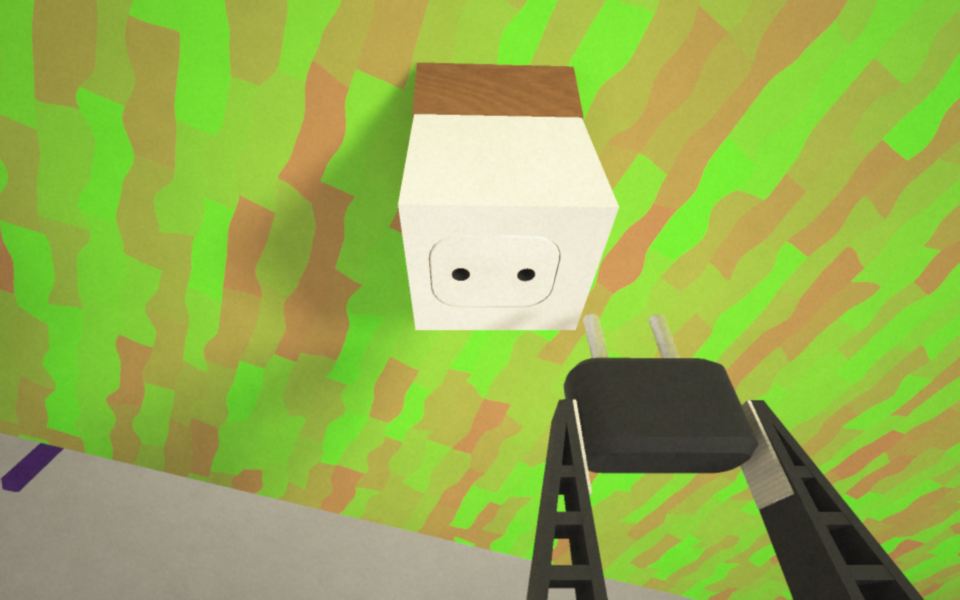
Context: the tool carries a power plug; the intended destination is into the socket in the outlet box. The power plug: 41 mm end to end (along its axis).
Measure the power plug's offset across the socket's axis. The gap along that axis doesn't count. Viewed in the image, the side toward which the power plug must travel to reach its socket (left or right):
Left

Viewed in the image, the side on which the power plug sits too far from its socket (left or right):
Right

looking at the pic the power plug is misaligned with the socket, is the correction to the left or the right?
to the left

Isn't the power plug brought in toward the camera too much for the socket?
No

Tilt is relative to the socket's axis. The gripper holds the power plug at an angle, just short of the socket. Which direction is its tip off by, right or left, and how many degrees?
Right, 2 degrees
